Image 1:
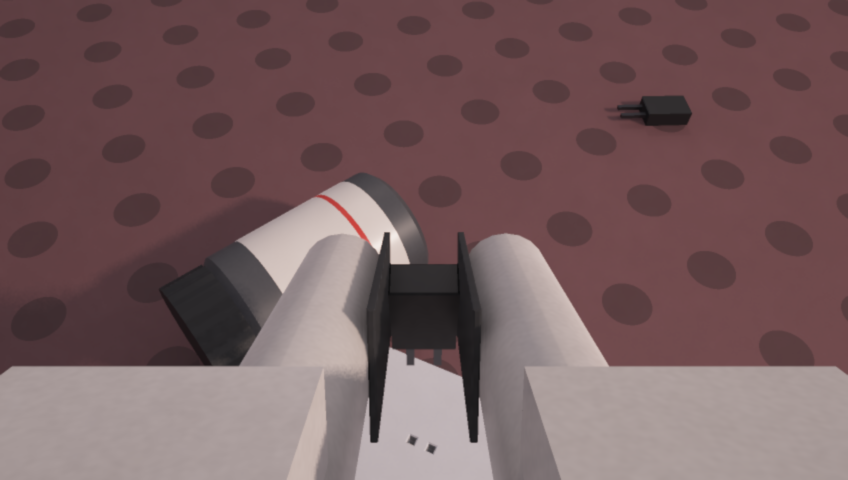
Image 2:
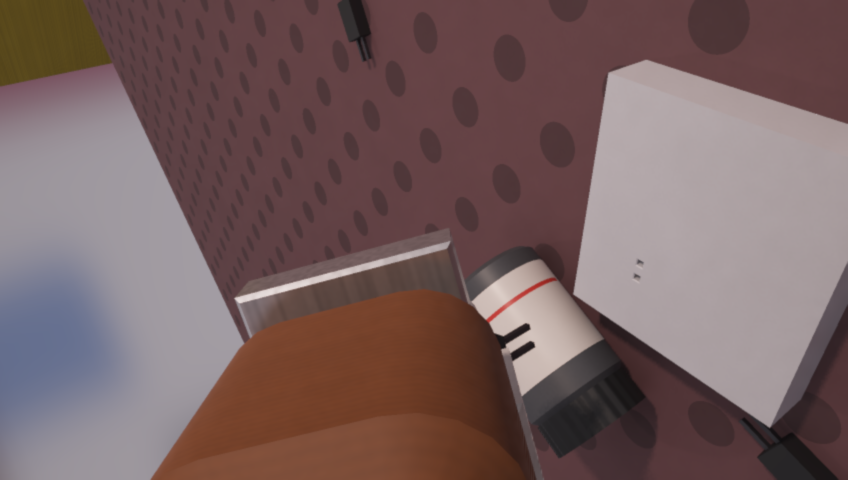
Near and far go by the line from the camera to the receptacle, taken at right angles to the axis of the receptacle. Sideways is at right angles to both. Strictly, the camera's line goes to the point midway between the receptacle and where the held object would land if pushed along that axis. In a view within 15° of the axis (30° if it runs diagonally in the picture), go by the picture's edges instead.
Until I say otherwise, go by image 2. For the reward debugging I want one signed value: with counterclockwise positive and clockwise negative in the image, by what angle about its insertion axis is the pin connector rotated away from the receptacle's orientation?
24°
